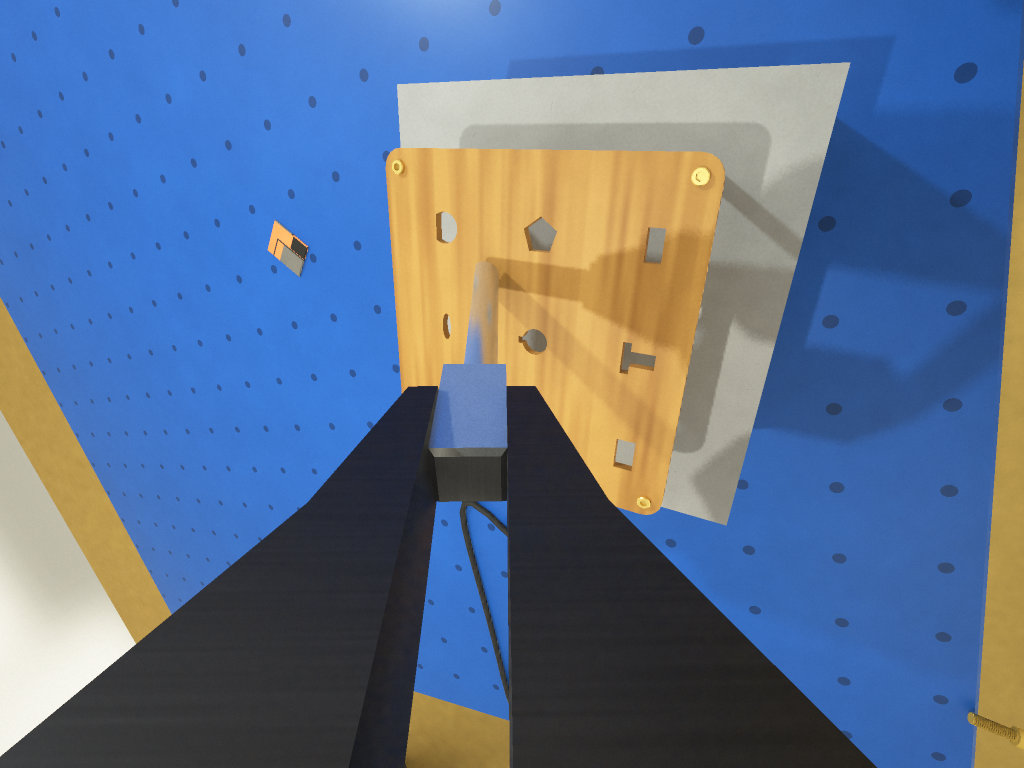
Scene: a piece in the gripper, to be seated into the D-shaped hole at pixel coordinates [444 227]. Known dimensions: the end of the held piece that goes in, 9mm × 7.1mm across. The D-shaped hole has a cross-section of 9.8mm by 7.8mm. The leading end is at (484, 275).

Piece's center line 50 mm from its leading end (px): (477, 362)
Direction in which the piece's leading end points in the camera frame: [-0.02, -0.58, 0.82]
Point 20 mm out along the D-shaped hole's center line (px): (405, 233)
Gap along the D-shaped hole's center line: 3.3 mm
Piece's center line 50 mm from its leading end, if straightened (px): (378, 312)
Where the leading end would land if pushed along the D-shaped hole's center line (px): (489, 273)
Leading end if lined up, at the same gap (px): (438, 228)
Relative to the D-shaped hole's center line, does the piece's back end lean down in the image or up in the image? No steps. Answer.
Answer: Down
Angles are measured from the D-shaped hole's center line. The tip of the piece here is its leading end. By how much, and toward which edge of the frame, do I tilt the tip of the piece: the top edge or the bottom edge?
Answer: 18° toward the bottom edge
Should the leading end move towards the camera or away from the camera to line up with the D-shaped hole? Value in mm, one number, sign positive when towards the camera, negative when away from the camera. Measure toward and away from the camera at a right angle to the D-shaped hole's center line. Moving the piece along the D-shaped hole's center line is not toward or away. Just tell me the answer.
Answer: -12.1
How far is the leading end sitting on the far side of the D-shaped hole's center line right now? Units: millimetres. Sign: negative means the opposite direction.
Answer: -12.1
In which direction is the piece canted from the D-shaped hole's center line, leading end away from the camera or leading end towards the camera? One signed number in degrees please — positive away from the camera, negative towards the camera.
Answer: +23
